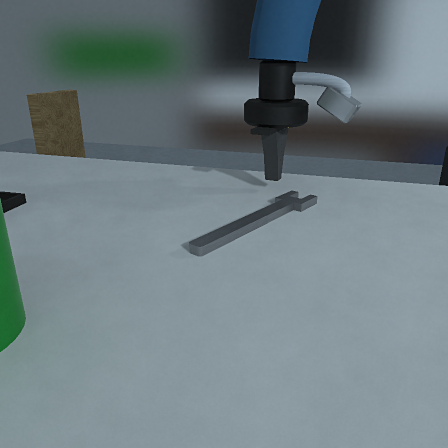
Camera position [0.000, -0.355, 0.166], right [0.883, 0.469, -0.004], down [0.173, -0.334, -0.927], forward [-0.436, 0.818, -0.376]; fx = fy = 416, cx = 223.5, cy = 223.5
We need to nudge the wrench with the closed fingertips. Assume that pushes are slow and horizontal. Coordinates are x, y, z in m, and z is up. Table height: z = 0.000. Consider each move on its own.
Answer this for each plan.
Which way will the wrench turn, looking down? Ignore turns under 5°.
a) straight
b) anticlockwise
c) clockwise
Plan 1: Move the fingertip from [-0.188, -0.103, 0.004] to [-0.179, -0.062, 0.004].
a
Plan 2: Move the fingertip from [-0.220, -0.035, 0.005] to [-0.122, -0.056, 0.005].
b
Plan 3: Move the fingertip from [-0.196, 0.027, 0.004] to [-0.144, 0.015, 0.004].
b
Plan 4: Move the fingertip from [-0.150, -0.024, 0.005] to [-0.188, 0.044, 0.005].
c
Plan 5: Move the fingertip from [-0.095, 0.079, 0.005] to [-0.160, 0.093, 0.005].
b
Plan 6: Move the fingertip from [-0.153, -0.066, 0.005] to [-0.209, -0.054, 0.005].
c
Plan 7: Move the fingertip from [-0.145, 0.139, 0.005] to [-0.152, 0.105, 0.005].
a
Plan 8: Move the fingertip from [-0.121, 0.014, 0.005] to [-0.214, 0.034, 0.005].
c
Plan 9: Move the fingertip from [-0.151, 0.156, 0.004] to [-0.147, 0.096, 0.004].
a
